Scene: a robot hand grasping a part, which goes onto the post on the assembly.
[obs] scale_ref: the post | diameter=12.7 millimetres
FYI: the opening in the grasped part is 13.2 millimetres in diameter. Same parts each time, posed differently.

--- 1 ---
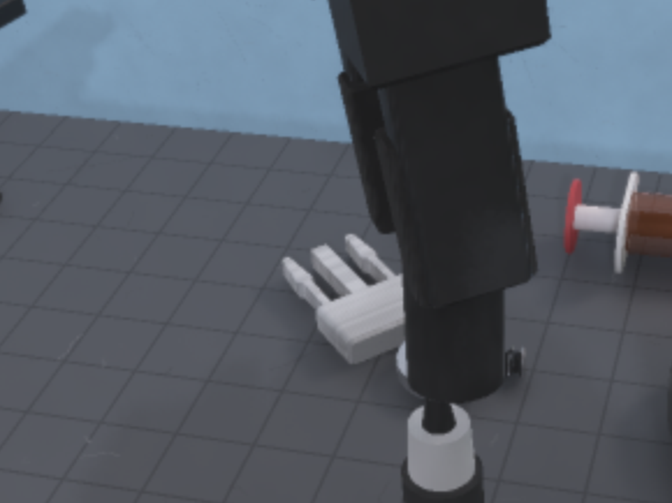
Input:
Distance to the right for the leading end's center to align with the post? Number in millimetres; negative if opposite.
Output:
-3.4
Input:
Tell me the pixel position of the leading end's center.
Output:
(455, 378)
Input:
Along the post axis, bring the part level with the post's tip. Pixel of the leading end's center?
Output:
(458, 420)
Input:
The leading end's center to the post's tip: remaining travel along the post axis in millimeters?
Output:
9.7 mm

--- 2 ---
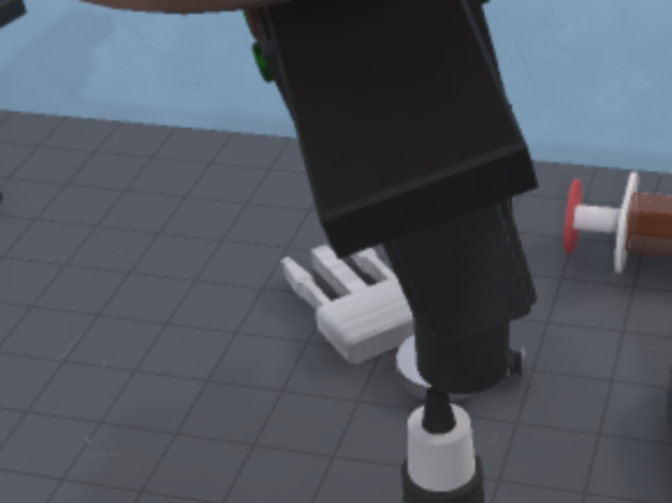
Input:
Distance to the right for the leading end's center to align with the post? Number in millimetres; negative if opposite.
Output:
-5.0
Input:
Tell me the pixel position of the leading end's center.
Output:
(463, 362)
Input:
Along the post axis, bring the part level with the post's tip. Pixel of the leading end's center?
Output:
(464, 389)
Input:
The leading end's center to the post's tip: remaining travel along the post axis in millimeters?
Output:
6.1 mm

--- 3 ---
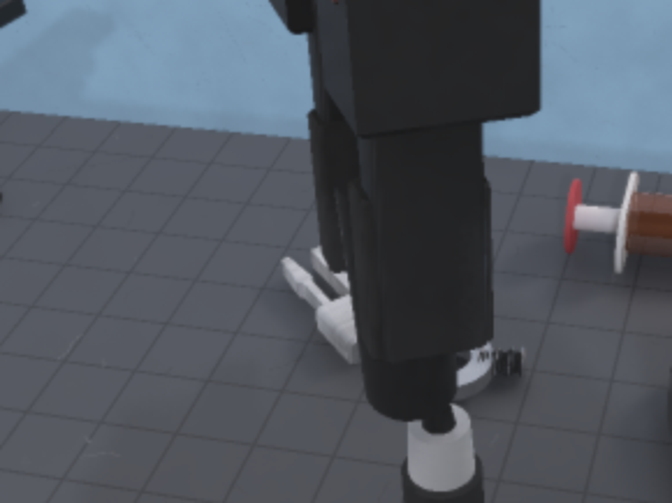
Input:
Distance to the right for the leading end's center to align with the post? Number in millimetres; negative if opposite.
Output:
4.4
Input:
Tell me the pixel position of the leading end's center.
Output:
(411, 386)
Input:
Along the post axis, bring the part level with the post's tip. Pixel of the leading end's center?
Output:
(412, 397)
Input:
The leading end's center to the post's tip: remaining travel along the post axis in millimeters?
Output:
2.6 mm

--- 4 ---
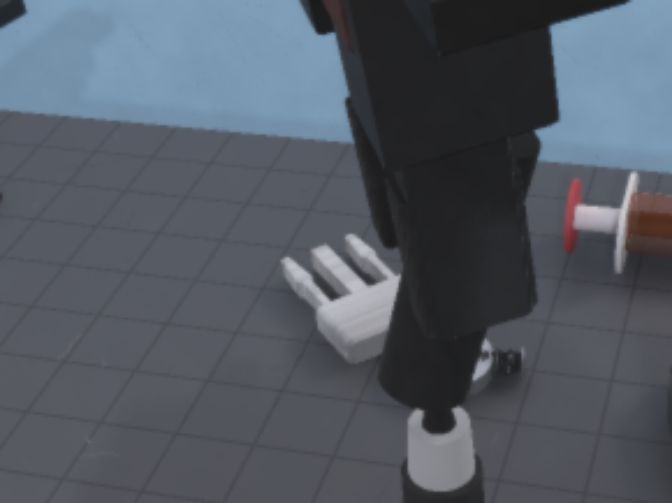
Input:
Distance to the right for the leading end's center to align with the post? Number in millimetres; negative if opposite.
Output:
2.4
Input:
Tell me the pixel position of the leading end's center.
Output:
(422, 383)
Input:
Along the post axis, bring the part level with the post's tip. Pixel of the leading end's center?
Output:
(423, 394)
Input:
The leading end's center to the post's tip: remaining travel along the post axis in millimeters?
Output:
2.7 mm

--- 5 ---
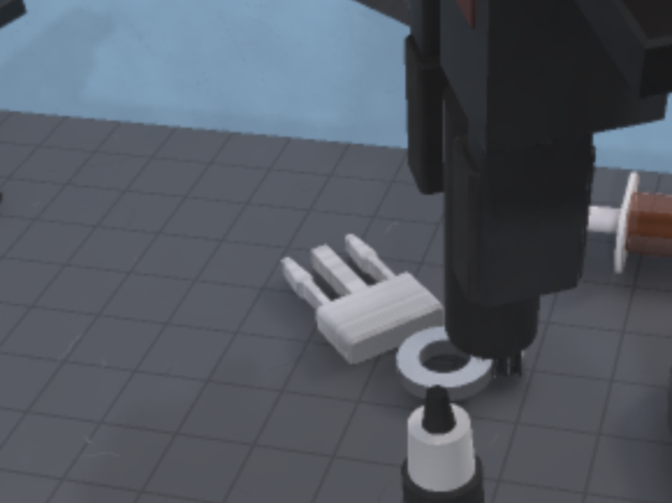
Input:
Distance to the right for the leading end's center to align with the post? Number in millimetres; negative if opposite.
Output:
-10.1
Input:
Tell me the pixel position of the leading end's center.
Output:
(491, 325)
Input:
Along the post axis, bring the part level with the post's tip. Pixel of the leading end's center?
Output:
(492, 371)
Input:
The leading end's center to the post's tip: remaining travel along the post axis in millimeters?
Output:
10.5 mm
